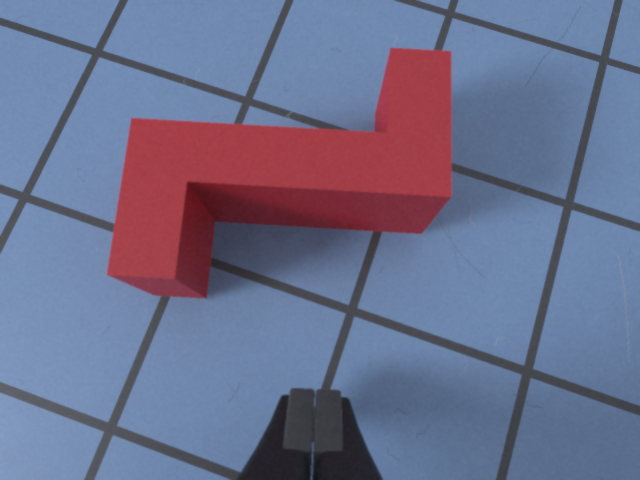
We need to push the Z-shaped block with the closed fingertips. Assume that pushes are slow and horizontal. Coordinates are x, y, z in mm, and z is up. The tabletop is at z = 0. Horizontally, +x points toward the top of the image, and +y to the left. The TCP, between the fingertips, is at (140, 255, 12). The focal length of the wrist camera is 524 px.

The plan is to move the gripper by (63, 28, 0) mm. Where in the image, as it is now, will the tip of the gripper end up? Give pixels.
(208, 156)

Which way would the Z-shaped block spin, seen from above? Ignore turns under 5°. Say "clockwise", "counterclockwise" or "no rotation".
clockwise
